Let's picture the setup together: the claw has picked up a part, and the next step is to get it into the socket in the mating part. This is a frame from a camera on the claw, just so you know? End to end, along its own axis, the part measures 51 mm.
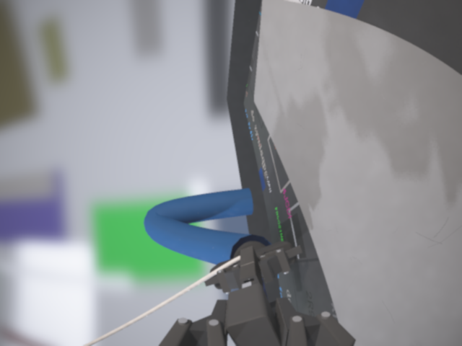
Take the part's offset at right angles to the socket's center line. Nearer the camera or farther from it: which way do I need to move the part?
Farther from it.
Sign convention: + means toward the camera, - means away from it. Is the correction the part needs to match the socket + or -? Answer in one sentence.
The correction is -.
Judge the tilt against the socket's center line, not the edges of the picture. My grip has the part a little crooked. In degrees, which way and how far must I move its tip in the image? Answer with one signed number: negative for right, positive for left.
-2°
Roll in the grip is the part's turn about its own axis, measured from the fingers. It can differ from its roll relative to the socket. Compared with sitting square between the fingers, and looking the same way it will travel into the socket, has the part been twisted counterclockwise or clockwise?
counterclockwise
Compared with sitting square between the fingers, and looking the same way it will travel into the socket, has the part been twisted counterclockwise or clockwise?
counterclockwise
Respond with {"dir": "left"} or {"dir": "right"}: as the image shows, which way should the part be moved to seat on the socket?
{"dir": "right"}
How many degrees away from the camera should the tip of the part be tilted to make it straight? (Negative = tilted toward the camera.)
-5°
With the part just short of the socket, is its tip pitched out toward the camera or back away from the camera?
Back away from the camera
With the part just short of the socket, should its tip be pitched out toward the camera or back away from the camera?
Out toward the camera
